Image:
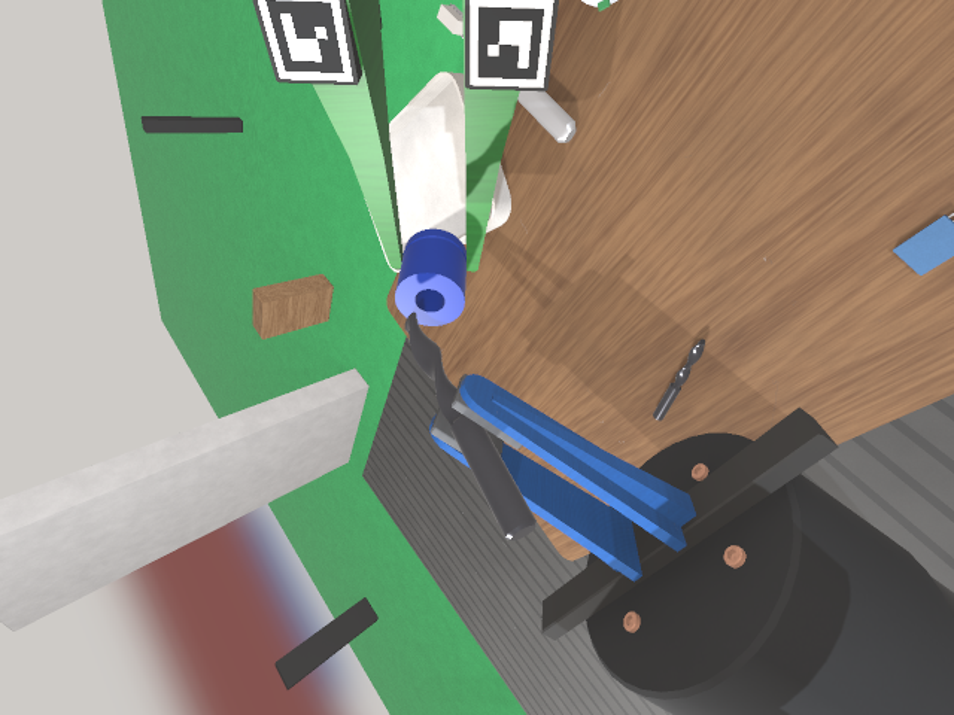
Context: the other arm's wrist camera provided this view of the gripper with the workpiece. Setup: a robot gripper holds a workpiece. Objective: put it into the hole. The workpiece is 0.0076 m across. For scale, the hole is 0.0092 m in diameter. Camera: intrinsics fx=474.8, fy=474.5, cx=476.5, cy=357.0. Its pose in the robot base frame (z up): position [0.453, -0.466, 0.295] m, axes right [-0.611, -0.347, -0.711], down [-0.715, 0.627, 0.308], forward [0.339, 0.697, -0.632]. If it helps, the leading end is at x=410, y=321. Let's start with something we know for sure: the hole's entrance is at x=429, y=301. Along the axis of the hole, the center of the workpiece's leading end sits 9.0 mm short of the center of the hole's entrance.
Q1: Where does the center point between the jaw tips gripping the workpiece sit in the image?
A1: x=447, y=402

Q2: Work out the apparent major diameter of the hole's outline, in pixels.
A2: 30 px

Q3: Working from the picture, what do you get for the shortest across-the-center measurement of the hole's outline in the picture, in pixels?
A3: 23 px

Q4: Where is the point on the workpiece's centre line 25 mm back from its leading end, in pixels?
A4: x=444, y=385

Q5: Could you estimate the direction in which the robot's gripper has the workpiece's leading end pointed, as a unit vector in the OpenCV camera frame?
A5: [-0.43, -0.71, 0.56]

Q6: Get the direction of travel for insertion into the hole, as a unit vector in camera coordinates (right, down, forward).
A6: [0.02, -0.74, 0.67]

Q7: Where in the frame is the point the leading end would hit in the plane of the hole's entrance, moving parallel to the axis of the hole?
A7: x=413, y=301

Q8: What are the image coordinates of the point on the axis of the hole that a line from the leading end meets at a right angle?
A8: x=427, y=321

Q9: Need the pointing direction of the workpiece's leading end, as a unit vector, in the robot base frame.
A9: [0.96, 0.10, -0.27]

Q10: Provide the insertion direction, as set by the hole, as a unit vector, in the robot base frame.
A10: [0.75, 0.00, -0.67]

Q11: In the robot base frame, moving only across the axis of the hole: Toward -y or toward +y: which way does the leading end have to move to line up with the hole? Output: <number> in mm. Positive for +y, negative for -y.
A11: -2

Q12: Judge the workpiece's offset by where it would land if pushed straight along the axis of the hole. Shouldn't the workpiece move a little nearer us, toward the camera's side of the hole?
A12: Yes

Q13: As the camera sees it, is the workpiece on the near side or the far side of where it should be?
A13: the far side

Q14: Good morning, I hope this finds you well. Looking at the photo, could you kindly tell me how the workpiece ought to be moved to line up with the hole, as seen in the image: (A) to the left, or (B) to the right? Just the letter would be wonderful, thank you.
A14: B

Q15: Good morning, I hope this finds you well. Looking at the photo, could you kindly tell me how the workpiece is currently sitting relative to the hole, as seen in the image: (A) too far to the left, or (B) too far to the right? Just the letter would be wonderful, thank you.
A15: A

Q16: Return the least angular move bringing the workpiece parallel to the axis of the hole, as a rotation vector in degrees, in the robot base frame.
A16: [-4, 26, -4]

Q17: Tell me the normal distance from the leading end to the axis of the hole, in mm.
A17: 5 mm
